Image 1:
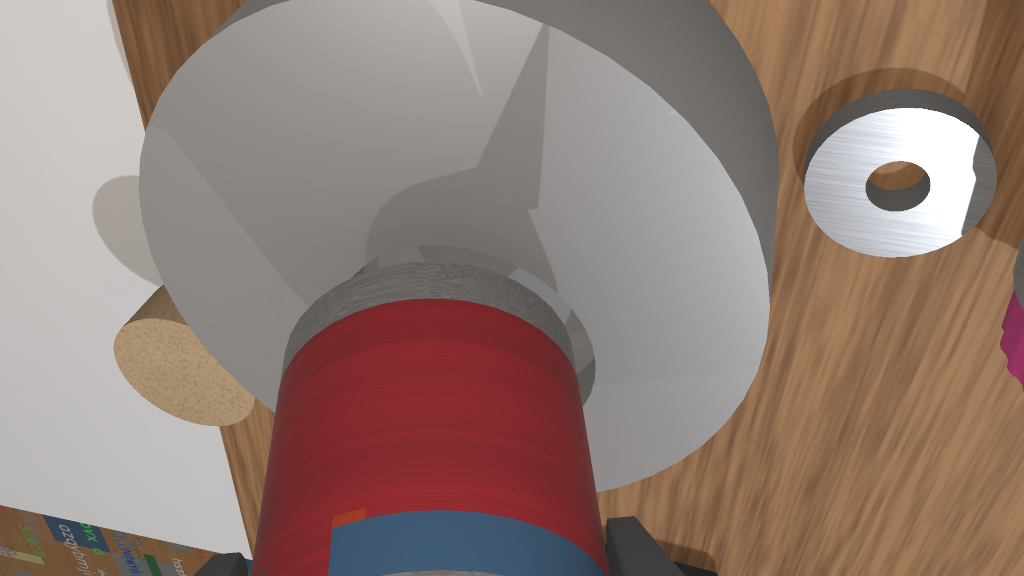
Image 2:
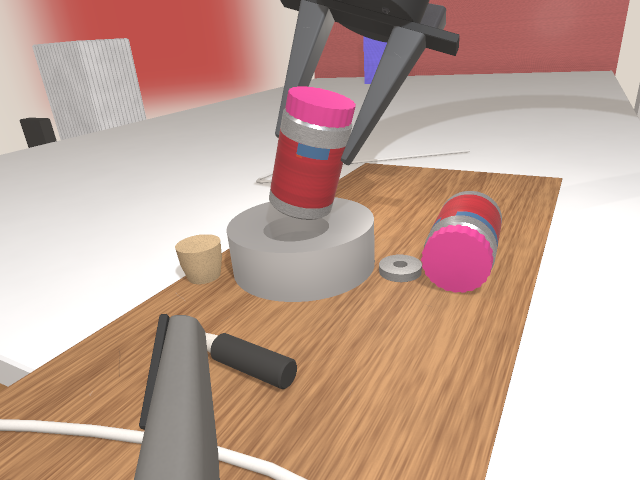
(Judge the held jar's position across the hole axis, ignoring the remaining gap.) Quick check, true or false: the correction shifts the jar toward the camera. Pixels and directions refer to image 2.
True
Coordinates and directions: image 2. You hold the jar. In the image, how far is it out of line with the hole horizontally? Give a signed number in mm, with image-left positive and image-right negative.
-4 mm
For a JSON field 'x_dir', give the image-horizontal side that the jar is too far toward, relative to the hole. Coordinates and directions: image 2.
right
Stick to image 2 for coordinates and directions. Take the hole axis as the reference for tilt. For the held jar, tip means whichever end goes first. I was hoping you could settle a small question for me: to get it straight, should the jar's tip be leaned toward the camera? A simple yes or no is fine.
Yes
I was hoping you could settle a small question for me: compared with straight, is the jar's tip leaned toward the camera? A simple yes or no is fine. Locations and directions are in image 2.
No
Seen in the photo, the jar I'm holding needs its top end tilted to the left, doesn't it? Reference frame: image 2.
Yes
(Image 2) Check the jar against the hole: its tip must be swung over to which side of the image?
Right
